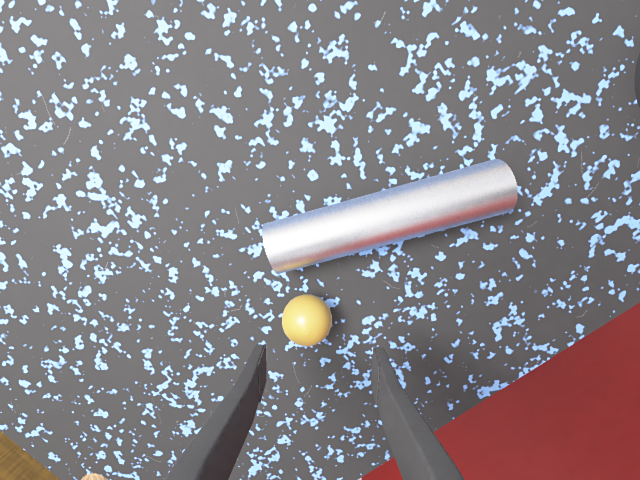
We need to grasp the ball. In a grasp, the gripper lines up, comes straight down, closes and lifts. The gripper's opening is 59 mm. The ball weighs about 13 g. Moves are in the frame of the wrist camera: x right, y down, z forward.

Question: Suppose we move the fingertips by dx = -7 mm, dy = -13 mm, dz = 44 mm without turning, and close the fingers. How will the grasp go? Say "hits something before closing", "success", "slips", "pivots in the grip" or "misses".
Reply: success

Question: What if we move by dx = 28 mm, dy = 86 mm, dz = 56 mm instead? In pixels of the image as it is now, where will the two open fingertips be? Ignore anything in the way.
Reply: (316, 446) and (395, 448)
